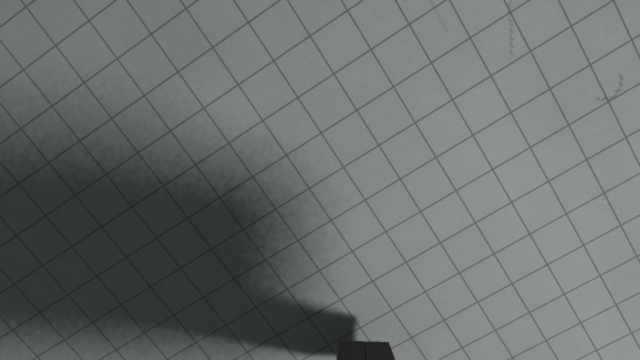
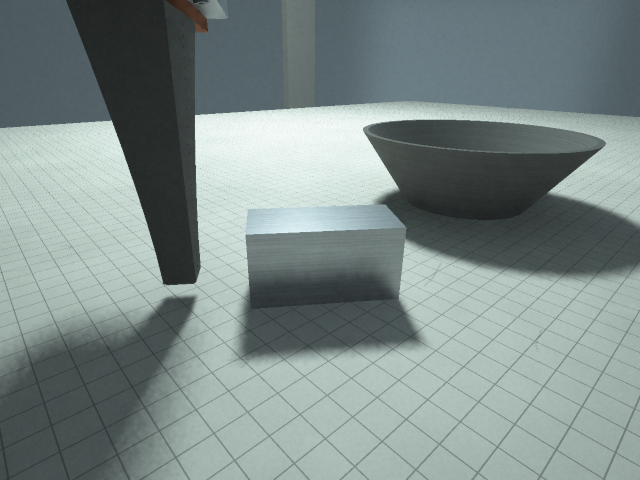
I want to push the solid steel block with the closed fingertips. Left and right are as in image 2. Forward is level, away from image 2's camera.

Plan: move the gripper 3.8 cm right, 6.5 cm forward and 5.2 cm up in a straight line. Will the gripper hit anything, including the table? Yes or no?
No
